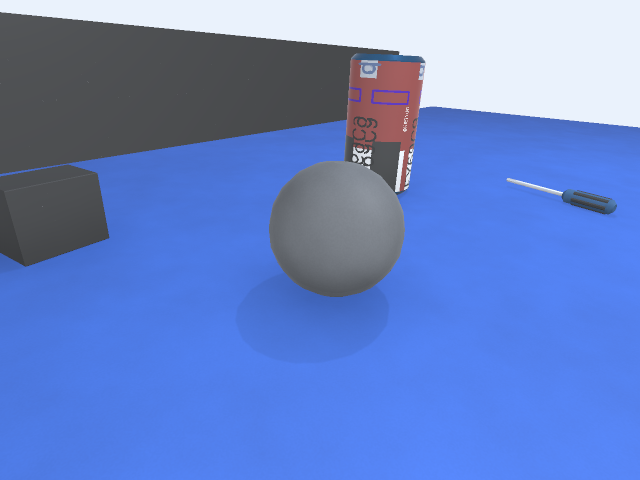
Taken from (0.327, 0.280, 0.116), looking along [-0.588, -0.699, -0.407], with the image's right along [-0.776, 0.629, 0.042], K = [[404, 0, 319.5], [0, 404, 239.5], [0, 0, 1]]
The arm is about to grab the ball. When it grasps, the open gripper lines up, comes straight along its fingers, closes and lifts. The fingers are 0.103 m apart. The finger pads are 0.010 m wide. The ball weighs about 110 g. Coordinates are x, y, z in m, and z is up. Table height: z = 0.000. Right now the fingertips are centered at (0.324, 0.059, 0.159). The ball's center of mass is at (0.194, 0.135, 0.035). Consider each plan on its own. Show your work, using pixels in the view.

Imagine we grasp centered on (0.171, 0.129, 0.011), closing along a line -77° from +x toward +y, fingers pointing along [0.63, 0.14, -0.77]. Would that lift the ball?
Open fingertips: (291, 231) and (438, 284)
Their height above the table: 0.011 m
Way in: clear.
The fingers overlap it by 0.024 m from their tips.
They meet a corner or a slope.
That's too steep for friction to hold.
Answer: No

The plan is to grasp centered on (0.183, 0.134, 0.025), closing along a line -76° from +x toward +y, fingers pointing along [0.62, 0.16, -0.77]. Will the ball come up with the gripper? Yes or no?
Open fingertips: (278, 217) and (436, 270)
Their height above the table: 0.025 m
Way in: clear.
The fingers overlap it by 0.035 m from their tips.
Width at the pads: 0.066 m
Once gripped, the pads press on it about 10° from head-on.
Weight: about 110 g
Center of mass: (336, 229)
The pads can hold that.
Answer: Yes

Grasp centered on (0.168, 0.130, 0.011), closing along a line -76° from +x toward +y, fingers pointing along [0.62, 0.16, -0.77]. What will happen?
Open fingertips: (294, 230) and (443, 282)
Their height above the table: 0.011 m
Way in: clear.
The fingers overlap it by 0.018 m from their tips.
They meet a corner or a slope.
That's too steep for friction to hold.
Answer: It slips out as the fingers close.
